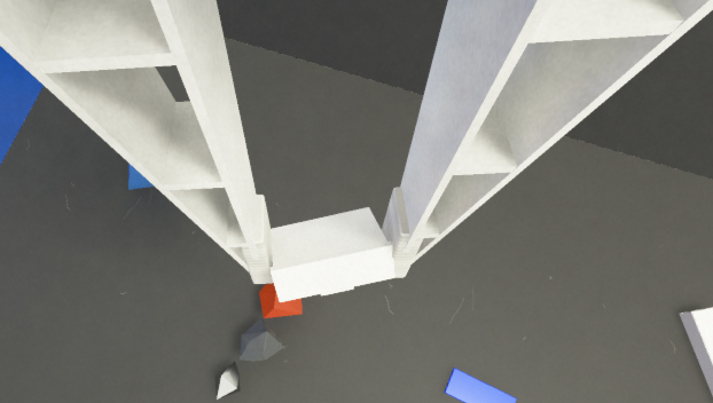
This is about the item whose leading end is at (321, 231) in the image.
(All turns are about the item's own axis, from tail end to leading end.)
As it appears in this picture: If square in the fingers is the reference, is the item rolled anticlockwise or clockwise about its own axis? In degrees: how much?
Anticlockwise, 8.2°
